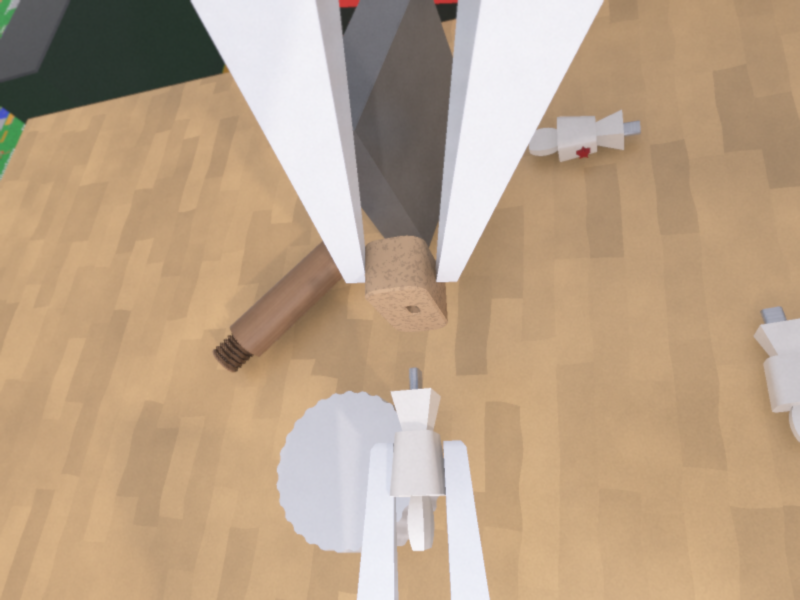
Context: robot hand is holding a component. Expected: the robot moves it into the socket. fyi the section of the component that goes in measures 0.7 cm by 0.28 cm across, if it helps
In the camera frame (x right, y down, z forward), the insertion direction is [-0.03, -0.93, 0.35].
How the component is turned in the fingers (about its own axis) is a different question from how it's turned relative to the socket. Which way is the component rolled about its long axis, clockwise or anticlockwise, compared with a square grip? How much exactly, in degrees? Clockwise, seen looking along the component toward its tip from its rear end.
12 degrees anticlockwise
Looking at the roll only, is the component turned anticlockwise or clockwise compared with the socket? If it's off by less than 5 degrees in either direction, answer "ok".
ok
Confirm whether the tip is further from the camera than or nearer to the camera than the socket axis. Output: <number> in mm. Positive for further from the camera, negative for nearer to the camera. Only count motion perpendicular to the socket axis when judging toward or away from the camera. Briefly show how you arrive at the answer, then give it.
Tip at [415, 370], socket at [413, 310]
Gap along the axis ≈ 17.5 mm
Pushed straight in, it lands at [413, 314]
Its miss has a component of 3.7 px further from the camera
Scale that way ≈ 1.1 px/mm
Offset = 3.7 / 1.1 = 3.4 mm
Answer: 3.4
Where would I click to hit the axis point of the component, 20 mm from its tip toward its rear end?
[418, 439]
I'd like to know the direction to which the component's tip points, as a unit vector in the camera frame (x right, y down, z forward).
[-0.03, -0.93, 0.35]
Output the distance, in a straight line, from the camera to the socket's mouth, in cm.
16.6 cm
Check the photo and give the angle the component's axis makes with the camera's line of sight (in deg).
77
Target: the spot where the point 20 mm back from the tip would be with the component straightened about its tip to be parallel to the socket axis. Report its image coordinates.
[418, 439]
